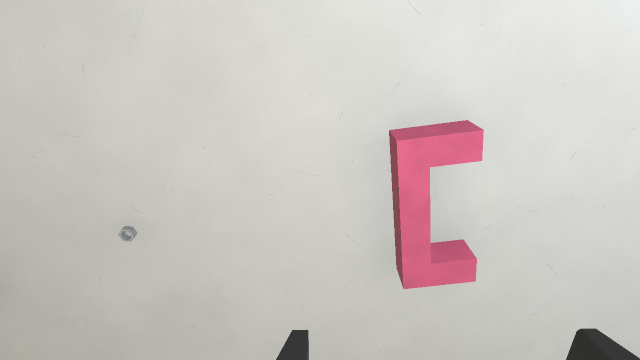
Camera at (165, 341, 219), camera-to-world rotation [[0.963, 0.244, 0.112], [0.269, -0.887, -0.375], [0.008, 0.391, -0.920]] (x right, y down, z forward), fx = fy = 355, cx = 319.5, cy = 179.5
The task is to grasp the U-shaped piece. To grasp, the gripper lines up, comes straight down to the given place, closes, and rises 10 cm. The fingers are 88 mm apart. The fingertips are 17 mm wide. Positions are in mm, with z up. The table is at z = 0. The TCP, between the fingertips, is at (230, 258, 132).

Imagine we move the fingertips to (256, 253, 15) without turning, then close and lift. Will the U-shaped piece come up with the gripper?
Yes

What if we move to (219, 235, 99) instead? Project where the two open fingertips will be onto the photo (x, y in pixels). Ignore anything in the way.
(272, 315) and (471, 315)
